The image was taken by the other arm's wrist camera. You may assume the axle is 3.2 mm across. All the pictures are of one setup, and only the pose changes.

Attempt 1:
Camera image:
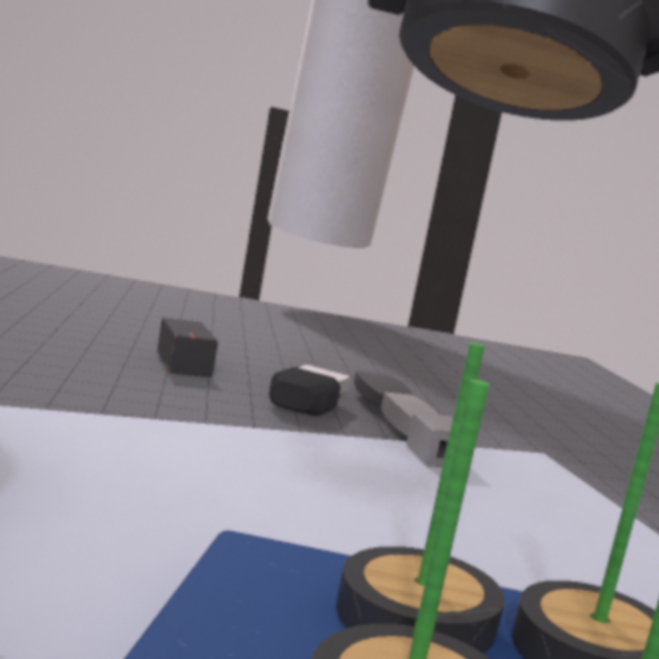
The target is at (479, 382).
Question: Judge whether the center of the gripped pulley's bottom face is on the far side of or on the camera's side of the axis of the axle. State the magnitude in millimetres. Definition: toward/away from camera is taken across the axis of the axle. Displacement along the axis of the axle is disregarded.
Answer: Camera's side, 2.0 mm

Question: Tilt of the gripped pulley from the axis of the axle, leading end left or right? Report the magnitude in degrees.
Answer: Left, 1 degree

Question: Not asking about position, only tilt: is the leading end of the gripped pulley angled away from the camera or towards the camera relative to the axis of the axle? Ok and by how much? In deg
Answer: Towards, 15 degrees

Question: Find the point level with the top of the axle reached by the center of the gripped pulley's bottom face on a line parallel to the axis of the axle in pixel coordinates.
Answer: (448, 377)

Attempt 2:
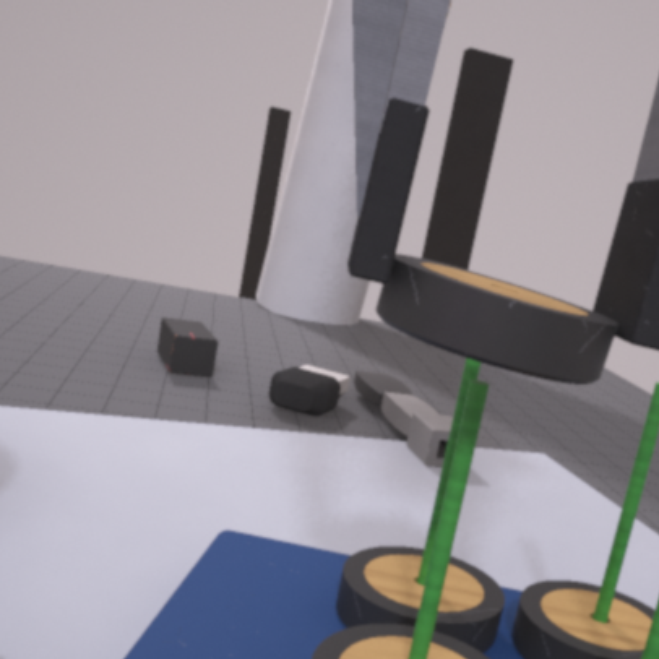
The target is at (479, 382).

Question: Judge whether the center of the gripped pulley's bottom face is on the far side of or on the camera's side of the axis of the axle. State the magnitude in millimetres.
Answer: Camera's side, 5.1 mm

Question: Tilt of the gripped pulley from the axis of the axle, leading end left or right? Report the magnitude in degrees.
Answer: Left, 5 degrees

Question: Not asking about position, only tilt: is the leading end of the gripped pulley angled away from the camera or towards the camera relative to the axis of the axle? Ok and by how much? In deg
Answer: Towards, 1 degree

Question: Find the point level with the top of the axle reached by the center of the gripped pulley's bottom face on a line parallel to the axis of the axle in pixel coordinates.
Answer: (477, 388)

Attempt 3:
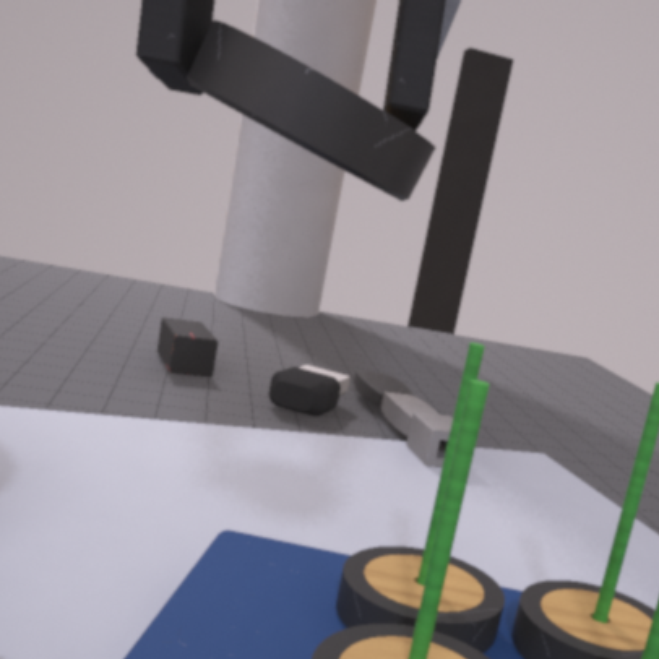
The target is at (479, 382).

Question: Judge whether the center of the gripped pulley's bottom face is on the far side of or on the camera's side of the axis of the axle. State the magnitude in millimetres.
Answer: Camera's side, 2.1 mm

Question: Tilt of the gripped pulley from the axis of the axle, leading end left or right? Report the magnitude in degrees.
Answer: Left, 17 degrees

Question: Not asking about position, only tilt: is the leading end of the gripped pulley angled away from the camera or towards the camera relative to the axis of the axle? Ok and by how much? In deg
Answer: 0 degrees

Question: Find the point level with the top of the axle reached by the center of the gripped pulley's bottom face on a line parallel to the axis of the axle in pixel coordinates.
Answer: (266, 342)

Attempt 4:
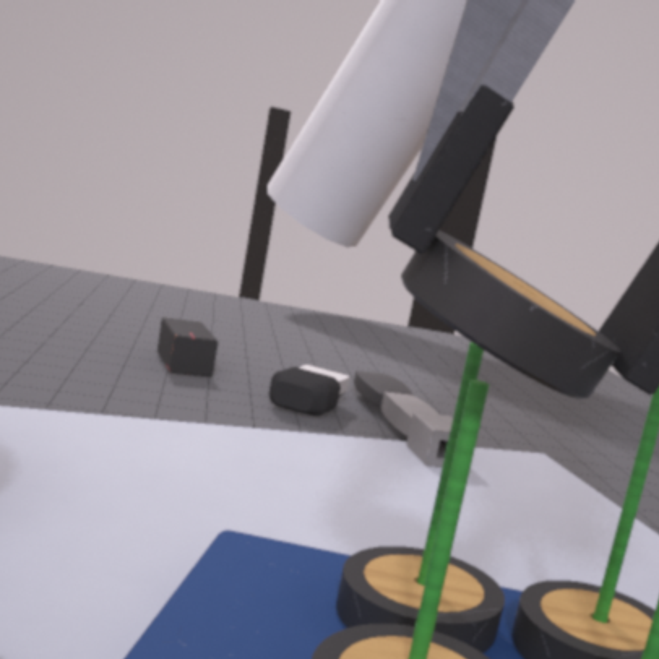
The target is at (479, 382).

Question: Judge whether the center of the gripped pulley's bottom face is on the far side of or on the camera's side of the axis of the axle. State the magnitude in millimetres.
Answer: Far side, 0.9 mm

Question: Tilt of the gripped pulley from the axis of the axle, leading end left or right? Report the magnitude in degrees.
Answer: Left, 20 degrees

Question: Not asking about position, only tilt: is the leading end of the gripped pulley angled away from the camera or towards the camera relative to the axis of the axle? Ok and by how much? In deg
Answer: 0 degrees

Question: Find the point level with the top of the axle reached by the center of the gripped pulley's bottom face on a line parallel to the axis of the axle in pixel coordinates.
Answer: (483, 382)
